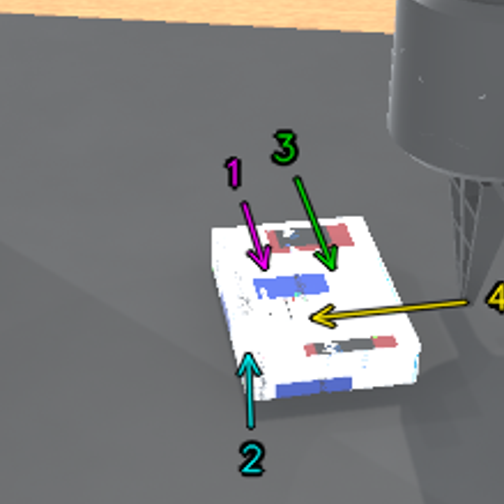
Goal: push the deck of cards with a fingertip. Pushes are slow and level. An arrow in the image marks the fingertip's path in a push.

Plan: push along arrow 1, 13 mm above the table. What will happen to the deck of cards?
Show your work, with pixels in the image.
The push goes from [244, 204] to [264, 267].
In the image, it goes mostly down.
The center of mass is at [308, 301]. Projected to the push's height, it's at [308, 293].
The push's line passes left of the center of mass.
Pushing down, left of the center of mass, turns it counterclockwise.
Answer: It slides, and turns counterclockwise by about 10° (seen from above).
